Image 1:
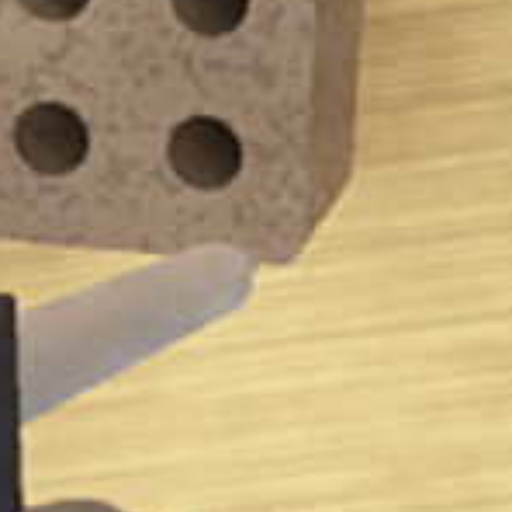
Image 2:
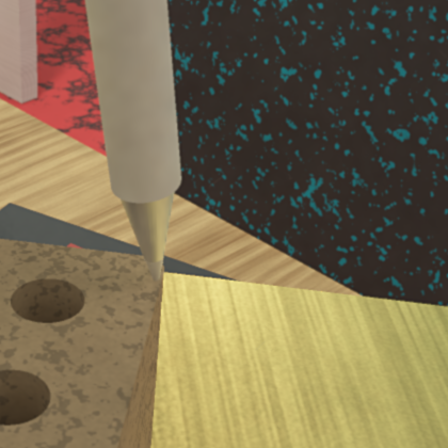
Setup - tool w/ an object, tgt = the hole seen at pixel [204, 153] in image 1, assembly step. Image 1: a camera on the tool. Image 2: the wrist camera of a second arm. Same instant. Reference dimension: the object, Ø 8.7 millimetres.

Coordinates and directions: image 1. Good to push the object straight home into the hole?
Not yet. Swing the object's tail end 5 degrees to the right and 8 degrees toward the bottom of the picture, pivoting on its leading end. Move the object 6 mm to the left and 14 mm toward the top of the picture. Then slide it straight in.

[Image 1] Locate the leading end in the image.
(258, 259)

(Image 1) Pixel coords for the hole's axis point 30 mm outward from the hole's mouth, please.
(132, 209)

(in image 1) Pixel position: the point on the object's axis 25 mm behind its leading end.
(188, 291)

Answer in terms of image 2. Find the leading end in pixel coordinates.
(156, 278)

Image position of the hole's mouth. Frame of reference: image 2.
(47, 300)

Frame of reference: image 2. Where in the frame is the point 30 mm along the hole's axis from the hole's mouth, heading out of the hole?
(44, 86)

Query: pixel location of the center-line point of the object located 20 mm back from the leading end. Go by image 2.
(142, 152)

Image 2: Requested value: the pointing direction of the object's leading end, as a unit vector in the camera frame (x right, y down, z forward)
[0.18, 0.71, 0.68]

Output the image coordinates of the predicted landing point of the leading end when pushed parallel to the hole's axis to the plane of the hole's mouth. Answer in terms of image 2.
(156, 280)

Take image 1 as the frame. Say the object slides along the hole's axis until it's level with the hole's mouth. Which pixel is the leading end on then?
(258, 259)
